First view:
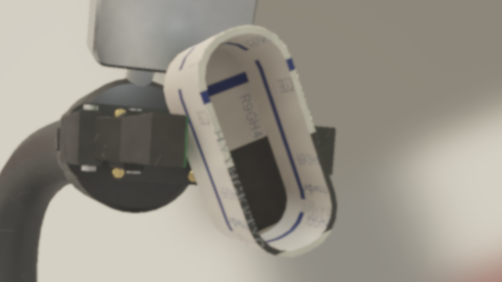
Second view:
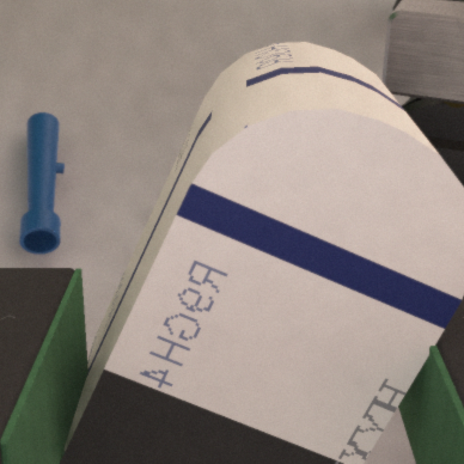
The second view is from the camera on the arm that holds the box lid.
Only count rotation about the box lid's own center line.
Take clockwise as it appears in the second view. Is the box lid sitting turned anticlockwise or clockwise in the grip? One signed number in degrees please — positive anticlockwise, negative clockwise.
-25

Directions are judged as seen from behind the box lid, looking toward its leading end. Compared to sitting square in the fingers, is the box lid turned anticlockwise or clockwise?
clockwise

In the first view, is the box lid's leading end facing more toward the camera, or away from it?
toward
